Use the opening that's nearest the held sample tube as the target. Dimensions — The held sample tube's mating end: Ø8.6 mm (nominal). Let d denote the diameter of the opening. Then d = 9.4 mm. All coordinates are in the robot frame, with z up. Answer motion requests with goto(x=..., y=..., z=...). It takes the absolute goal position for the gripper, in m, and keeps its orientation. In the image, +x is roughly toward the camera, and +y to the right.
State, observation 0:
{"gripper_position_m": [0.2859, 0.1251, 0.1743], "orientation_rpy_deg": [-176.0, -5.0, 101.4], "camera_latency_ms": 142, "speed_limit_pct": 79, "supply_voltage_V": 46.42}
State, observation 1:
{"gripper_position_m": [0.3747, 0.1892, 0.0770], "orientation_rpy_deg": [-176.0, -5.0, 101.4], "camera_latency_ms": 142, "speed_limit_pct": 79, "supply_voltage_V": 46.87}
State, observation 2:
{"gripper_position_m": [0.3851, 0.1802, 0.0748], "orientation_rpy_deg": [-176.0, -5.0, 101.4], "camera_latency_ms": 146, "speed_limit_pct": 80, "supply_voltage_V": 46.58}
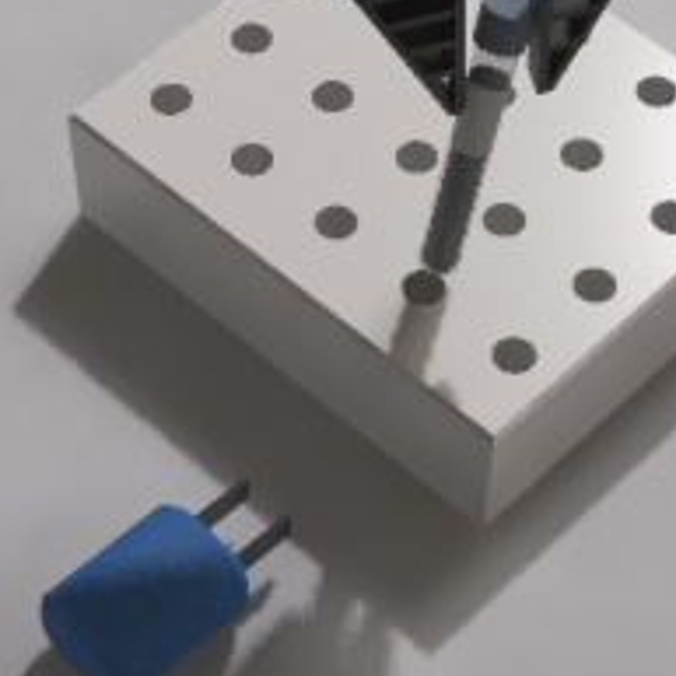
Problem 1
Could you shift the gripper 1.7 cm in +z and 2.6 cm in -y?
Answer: goto(x=0.3851, y=0.1542, z=0.0918)
